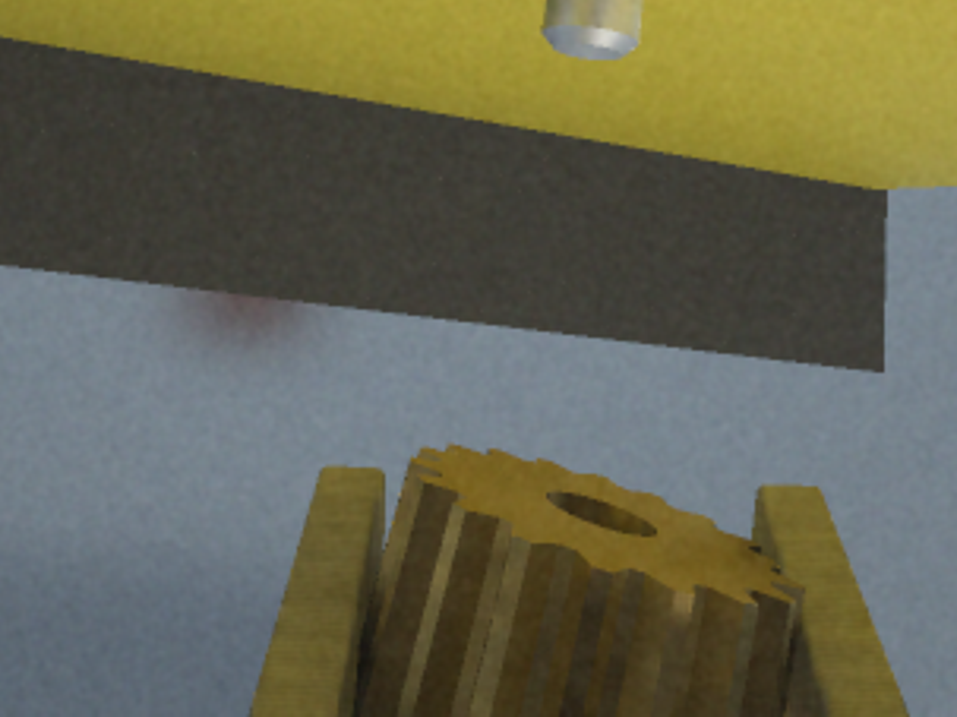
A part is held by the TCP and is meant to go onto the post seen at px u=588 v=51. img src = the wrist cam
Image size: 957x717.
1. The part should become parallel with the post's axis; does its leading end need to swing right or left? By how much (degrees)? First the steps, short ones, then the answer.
Leading end at (601, 513)
10 mm back along its center line: (573, 639)
If it were straight, that would be at (588, 642)
The difference has a component of 15.7 px left
At about 11.69 px/mm, that's 15.7 / 11.69 = 1.3 mm
Its rear end leans asin(1.3 / 10) = 7° that way, so its leading end points right
So: 7 degrees left

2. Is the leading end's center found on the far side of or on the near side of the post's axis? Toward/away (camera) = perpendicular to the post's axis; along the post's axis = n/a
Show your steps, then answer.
Leading end at (601, 513), post at (588, 51)
Gap along the axis ≈ 38.8 mm
Pushed straight on, it lands at (642, 87)
Its miss has a component of 28.4 px to the far side
Scale that way ≈ 2.08 px/mm
Offset = 28.4 / 2.08 = 13.7 mm
So: Far side

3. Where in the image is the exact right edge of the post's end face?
(623, 56)

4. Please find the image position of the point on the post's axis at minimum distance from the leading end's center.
(531, 545)
